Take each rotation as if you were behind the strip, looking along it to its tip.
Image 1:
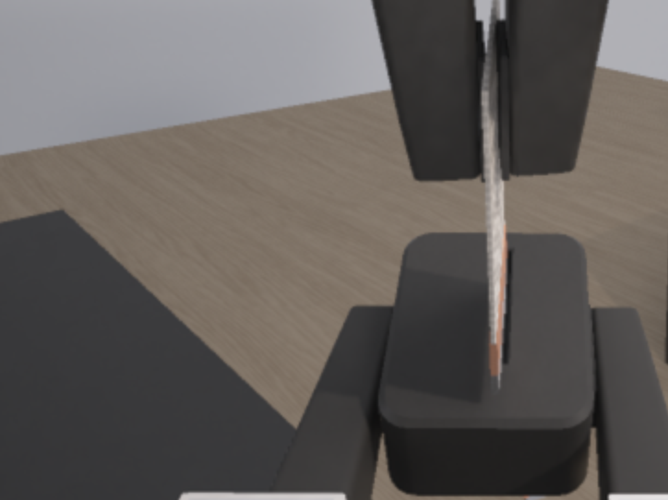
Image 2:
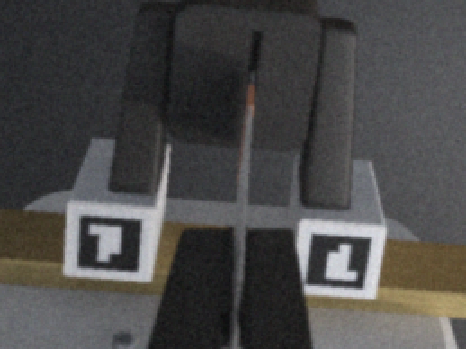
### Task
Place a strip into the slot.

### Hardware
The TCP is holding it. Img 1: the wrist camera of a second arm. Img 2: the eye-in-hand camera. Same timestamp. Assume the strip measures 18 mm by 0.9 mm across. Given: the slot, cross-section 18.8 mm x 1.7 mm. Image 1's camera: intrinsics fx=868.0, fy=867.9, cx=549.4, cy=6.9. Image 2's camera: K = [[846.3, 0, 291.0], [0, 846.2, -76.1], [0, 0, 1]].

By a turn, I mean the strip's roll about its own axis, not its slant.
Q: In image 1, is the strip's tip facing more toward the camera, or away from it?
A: away

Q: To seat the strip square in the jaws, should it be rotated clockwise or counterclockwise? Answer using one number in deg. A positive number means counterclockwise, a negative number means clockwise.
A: +7
